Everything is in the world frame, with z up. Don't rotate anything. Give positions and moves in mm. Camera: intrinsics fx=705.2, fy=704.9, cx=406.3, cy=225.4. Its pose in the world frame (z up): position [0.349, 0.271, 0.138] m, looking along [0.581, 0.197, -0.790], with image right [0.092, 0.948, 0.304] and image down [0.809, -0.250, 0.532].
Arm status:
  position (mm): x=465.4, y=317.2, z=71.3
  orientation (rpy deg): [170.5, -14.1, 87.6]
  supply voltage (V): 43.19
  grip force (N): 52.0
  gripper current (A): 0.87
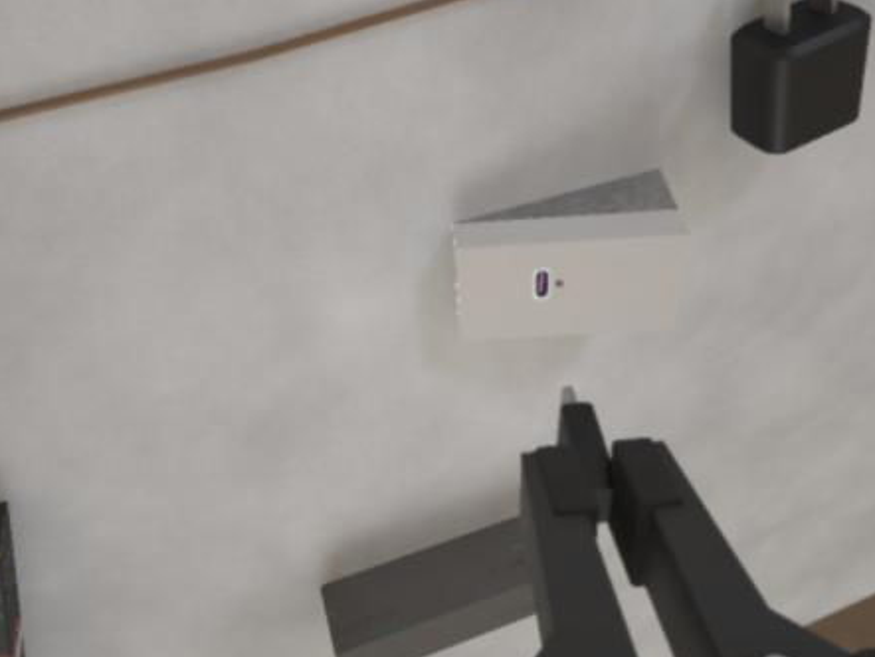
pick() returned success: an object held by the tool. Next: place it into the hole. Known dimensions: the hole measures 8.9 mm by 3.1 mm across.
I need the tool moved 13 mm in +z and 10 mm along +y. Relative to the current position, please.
x=0.0, y=10.0, z=13.0

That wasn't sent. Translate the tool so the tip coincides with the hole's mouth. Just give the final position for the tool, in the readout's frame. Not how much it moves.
x=465.4, y=329.0, z=36.5
